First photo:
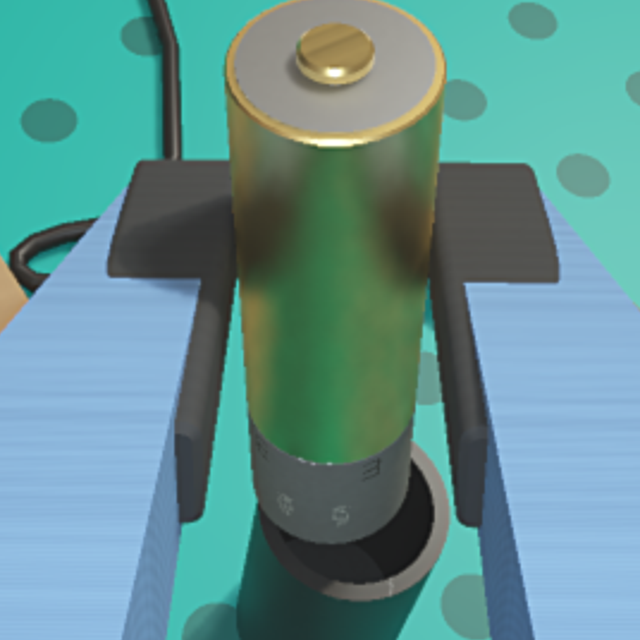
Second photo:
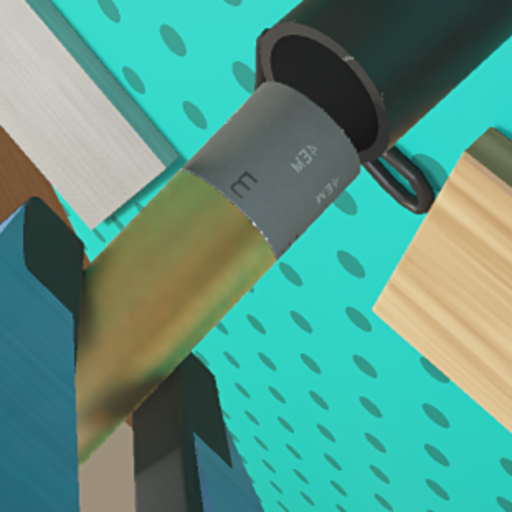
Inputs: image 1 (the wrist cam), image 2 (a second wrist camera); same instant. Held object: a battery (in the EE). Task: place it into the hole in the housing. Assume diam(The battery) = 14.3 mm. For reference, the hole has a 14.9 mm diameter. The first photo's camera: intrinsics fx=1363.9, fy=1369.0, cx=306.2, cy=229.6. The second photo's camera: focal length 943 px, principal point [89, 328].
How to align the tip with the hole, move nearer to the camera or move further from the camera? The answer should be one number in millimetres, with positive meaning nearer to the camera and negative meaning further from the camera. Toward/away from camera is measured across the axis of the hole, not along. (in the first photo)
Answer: +1

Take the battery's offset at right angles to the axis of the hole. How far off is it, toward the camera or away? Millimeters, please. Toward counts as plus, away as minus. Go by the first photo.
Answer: -1 mm

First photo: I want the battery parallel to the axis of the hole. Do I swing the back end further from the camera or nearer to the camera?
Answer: nearer

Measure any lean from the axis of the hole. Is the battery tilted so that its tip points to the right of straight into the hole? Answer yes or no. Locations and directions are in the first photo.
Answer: yes
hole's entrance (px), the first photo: [354, 505]
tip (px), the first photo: [330, 475]
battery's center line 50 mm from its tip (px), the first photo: [335, 61]
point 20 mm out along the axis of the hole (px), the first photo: [388, 405]
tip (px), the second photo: [311, 128]
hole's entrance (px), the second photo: [322, 95]
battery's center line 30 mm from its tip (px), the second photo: [119, 329]
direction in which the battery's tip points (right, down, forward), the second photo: [0.69, -0.72, 0.03]
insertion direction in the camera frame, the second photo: [0.73, -0.66, 0.18]
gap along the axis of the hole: 2 mm
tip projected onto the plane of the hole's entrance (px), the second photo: [324, 116]
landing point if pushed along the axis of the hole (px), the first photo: [327, 484]

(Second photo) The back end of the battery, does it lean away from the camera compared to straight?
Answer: Yes

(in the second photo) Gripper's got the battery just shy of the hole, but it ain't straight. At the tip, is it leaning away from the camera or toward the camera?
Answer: Toward
